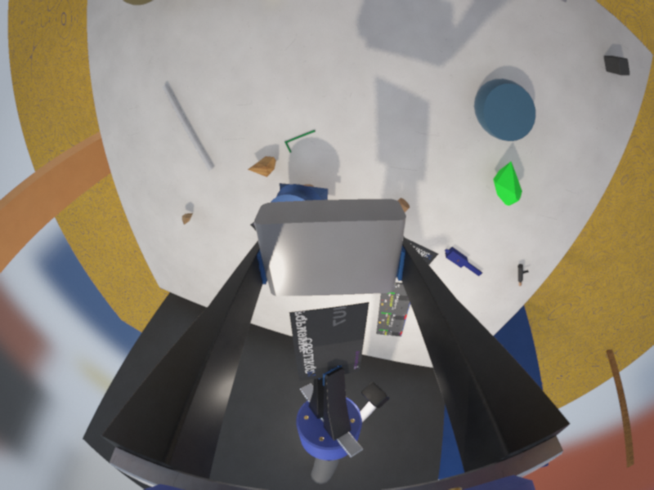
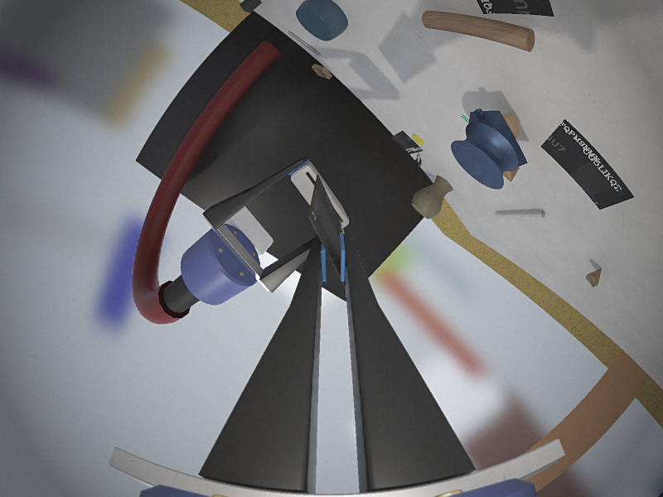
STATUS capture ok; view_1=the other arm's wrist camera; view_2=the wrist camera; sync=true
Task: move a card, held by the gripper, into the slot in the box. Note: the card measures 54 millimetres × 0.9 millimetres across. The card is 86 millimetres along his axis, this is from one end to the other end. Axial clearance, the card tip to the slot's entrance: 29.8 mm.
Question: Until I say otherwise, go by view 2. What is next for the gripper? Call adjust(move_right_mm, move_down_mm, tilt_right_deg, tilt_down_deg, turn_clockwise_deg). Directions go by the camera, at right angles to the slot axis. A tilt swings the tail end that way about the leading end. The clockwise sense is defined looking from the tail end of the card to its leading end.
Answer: adjust(-3.7, 0.6, 4, -5, -10)
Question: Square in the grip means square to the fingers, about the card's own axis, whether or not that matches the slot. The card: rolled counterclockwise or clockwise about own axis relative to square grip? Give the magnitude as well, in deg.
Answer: Counterclockwise, 22.5°
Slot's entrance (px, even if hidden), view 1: [331, 277]
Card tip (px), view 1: [330, 307]
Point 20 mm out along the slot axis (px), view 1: [332, 301]
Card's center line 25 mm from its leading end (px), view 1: [329, 332]
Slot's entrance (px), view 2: [325, 197]
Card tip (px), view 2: [332, 205]
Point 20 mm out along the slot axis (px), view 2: [326, 203]
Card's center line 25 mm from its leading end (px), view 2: [332, 217]
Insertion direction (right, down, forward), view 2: [-0.08, -0.40, 0.91]
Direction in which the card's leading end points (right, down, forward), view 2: [-0.01, -0.48, 0.88]
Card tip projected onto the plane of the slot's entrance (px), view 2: [329, 197]
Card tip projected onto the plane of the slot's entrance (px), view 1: [328, 273]
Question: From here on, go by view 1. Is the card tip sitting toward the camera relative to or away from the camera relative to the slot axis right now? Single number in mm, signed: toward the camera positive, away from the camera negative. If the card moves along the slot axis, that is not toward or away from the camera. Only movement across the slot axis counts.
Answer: -3.4
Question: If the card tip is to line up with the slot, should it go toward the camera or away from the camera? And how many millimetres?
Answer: Toward, 3.4 mm
